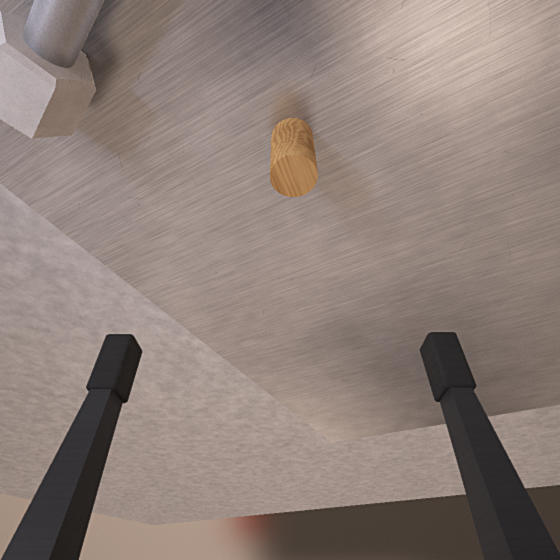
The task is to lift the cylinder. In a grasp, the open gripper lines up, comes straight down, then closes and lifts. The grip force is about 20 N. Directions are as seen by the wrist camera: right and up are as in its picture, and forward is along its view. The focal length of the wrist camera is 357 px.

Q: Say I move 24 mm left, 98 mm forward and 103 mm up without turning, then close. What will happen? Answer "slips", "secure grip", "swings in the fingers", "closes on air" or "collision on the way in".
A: secure grip
